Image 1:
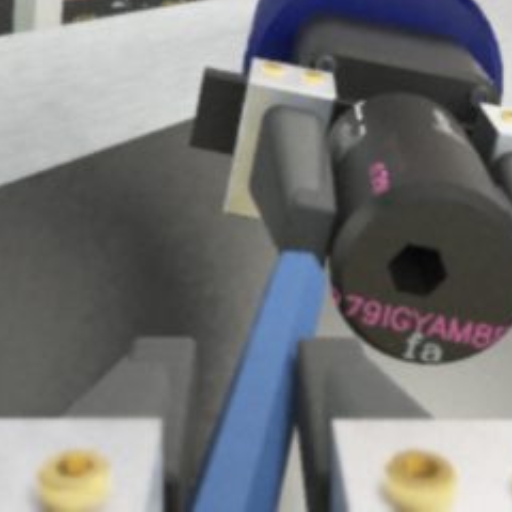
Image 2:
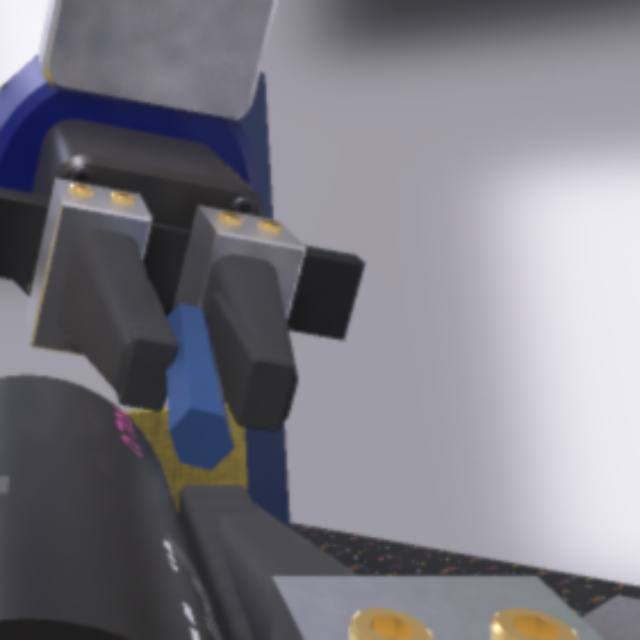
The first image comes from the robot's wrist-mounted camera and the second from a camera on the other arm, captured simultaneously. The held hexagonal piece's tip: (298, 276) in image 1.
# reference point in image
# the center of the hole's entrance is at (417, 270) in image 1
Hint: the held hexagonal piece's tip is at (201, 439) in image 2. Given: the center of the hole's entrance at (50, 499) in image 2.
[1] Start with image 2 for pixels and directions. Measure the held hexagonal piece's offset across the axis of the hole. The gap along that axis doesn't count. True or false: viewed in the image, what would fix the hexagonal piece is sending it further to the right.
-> False
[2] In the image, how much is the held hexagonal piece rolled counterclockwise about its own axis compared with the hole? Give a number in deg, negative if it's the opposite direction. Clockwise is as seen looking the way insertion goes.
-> +11
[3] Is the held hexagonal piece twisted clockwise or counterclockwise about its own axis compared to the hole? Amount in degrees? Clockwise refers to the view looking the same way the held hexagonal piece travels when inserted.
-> counterclockwise, 11 degrees
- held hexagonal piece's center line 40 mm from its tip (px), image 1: (241, 473)
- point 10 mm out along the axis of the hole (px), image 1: (427, 306)
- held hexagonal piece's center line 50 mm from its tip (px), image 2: (187, 327)
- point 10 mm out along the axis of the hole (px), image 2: (48, 462)
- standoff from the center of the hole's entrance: 12.6 mm
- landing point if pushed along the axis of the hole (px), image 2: (223, 483)
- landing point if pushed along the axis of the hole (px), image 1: (297, 234)
